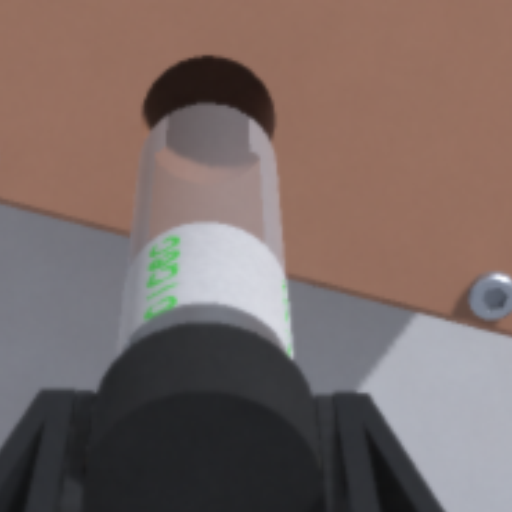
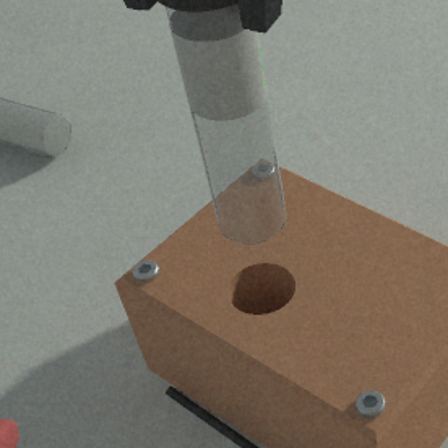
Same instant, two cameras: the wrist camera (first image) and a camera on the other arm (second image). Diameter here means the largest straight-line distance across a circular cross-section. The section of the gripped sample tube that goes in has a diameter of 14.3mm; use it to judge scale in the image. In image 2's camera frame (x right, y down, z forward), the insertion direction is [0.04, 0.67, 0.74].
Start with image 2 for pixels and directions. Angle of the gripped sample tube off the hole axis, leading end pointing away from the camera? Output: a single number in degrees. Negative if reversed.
0

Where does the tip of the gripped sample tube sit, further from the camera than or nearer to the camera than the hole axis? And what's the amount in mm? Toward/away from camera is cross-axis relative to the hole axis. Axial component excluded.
Further, 1.5 mm
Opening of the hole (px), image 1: [208, 120]
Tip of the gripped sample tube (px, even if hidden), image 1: [207, 166]
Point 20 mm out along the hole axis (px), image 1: [207, 185]
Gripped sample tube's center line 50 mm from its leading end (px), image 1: [204, 394]
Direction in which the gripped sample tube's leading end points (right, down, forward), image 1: [0.02, -0.47, 0.88]
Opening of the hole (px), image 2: [261, 288]
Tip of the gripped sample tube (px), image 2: [253, 222]
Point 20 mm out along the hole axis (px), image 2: [248, 225]
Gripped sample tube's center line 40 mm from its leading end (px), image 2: [220, 59]
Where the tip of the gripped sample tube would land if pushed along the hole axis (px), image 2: [265, 282]
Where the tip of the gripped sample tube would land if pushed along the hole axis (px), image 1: [208, 105]
